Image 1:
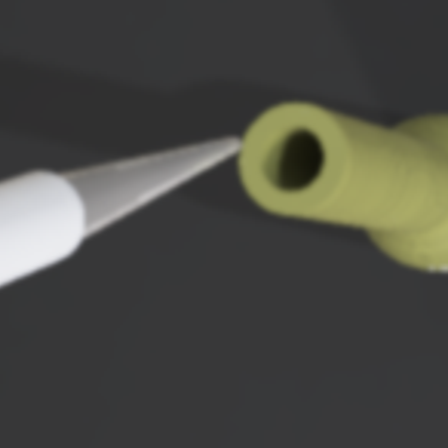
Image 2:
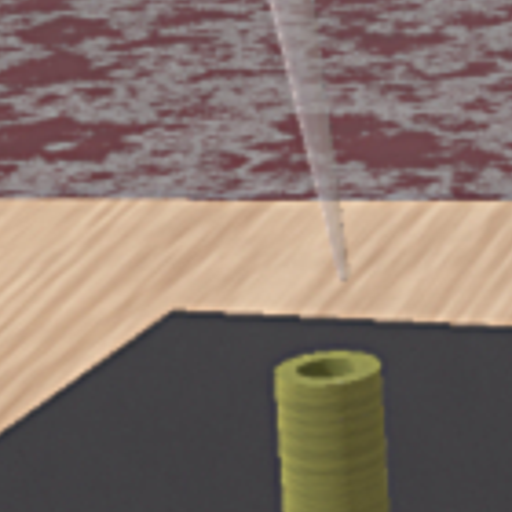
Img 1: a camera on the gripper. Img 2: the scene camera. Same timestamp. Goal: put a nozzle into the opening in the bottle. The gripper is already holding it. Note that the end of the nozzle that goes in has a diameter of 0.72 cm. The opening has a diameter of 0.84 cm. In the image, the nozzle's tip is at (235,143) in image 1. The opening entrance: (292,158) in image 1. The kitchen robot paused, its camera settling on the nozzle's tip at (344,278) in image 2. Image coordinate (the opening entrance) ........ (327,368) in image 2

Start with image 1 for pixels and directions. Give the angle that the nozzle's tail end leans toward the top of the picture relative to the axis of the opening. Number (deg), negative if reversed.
-12.5

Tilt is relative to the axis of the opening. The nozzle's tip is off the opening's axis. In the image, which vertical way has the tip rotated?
Up

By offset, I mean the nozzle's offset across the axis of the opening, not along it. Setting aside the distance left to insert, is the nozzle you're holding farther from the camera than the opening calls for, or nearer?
Farther

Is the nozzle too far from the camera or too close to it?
Too far from the camera, by 3.0 mm.

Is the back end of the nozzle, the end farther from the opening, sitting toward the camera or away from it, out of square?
Toward the camera

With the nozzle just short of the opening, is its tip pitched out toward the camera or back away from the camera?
Back away from the camera
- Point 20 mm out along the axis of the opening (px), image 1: (231,145)
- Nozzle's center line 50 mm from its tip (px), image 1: (49,214)
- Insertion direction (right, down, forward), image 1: [0.55, 0.00, 0.84]
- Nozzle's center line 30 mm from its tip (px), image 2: (302,57)
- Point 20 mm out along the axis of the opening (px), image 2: (318,223)
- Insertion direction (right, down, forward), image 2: [0.03, 0.98, 0.19]
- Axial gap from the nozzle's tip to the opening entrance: 12.0 mm
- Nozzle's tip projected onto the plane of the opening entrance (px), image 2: (349,365)
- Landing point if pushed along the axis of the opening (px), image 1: (271,151)
